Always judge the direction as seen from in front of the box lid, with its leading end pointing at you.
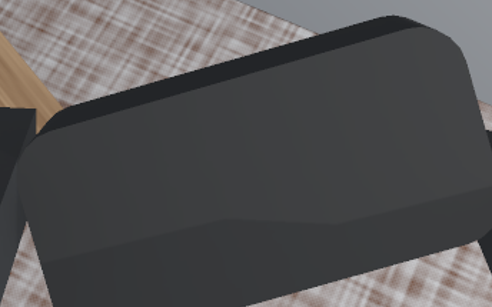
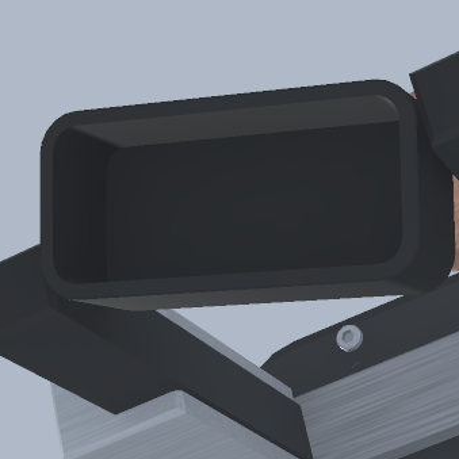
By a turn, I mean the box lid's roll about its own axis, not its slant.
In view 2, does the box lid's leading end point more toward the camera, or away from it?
toward
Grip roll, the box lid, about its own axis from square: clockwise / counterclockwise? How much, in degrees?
clockwise, 19 degrees
